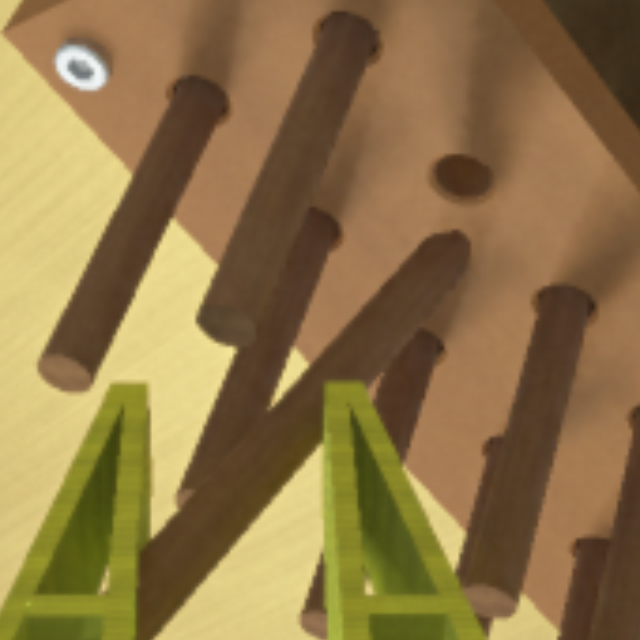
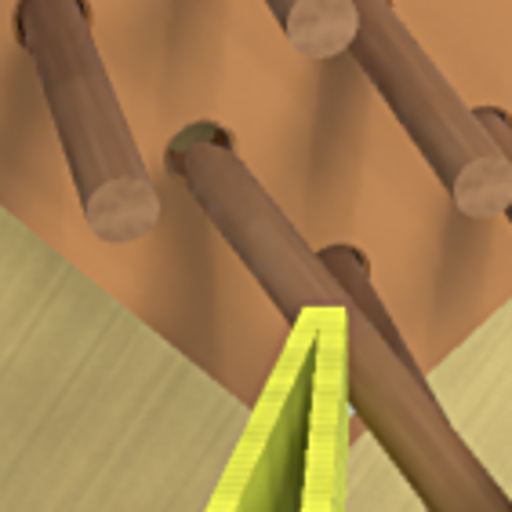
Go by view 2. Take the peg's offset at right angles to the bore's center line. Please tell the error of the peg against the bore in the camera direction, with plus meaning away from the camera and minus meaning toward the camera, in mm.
-2.6 mm
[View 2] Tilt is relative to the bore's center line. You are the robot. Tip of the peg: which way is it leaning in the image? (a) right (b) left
b
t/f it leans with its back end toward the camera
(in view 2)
false
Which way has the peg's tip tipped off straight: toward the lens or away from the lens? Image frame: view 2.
Toward the lens, by 16°.
